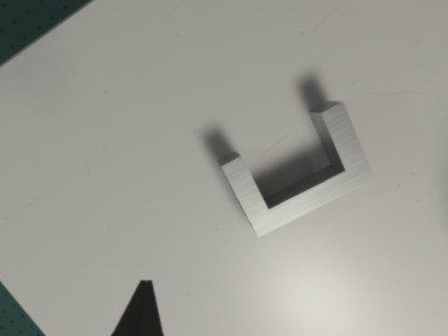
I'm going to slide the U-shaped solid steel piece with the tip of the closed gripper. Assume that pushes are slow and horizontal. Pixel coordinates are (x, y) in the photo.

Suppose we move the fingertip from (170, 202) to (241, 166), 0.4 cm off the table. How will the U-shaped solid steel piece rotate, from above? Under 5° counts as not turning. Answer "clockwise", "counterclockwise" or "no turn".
clockwise
